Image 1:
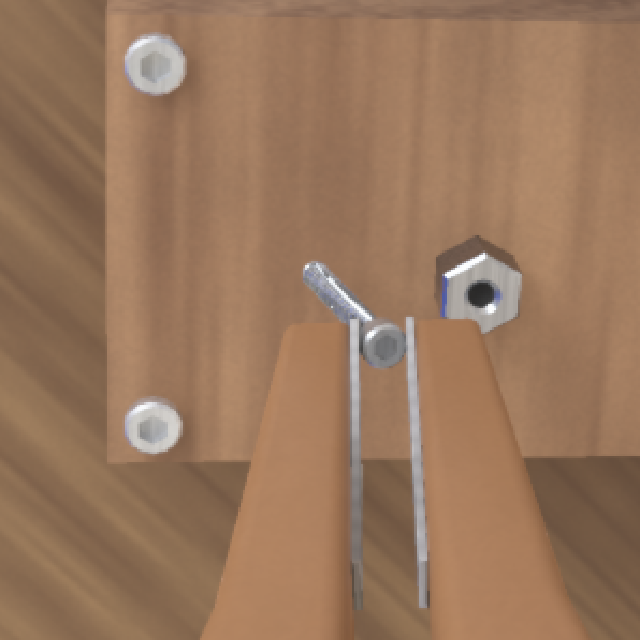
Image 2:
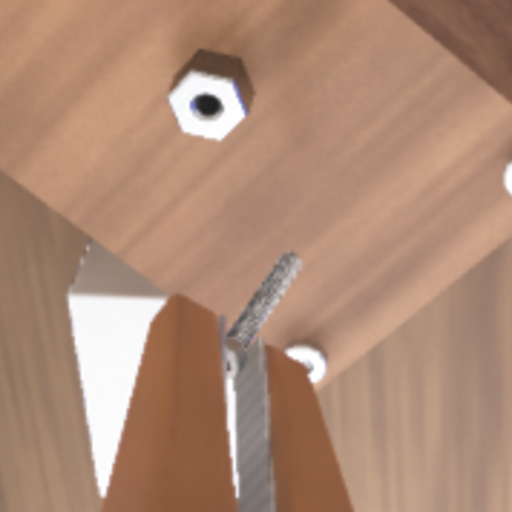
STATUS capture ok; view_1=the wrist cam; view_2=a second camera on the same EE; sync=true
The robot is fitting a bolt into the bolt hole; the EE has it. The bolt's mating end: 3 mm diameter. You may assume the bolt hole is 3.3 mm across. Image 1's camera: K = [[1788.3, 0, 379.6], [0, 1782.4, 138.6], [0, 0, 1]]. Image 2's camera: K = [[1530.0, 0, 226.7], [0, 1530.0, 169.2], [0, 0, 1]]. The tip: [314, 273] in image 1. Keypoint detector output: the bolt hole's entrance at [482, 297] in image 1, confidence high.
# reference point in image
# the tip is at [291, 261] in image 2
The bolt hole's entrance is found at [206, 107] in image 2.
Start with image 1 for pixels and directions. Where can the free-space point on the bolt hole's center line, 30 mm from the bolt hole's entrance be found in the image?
[531, 415]

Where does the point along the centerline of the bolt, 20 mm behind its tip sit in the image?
[372, 333]

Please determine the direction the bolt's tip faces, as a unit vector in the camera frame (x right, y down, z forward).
[-0.32, -0.23, 0.92]

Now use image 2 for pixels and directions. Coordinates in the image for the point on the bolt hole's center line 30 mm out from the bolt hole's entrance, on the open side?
[160, 244]

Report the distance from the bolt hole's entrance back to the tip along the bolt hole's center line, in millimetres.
7.1 mm

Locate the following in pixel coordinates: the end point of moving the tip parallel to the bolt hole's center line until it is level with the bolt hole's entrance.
[297, 229]

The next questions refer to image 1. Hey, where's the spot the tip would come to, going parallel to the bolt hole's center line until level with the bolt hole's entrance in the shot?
[309, 249]

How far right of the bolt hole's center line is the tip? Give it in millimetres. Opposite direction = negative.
-17.4

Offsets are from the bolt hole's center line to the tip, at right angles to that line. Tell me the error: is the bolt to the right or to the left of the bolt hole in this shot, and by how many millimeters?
To the left, 17.4 millimeters

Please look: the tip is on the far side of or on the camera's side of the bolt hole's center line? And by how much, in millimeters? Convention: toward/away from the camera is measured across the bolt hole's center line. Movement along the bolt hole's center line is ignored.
camera's side, 12.3 mm

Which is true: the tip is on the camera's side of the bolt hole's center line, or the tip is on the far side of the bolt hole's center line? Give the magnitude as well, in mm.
camera's side, 12.3 mm

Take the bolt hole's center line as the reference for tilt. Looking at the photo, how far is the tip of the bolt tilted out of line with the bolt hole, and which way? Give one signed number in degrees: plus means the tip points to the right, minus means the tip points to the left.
-13.1°

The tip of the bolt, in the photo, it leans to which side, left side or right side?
left

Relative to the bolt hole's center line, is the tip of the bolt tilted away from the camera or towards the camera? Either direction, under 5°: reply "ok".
ok
